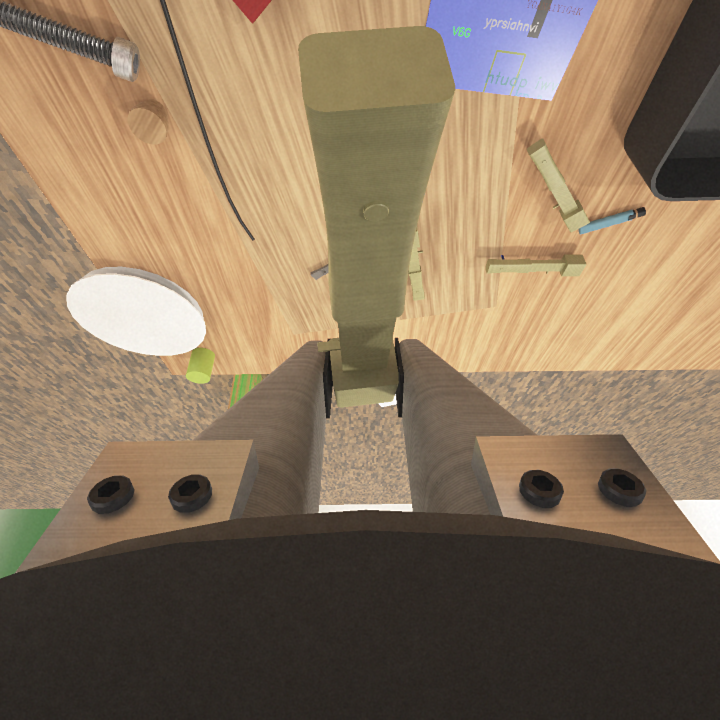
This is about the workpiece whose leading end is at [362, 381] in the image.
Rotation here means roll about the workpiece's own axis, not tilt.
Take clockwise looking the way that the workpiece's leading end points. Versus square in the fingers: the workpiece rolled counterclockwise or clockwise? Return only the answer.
Counterclockwise
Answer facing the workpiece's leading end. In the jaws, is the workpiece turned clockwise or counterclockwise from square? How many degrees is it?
Clockwise, 6°
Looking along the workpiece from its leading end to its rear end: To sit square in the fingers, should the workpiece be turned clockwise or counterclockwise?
Counterclockwise
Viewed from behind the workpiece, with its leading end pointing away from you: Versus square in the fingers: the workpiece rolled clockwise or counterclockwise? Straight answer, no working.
Counterclockwise
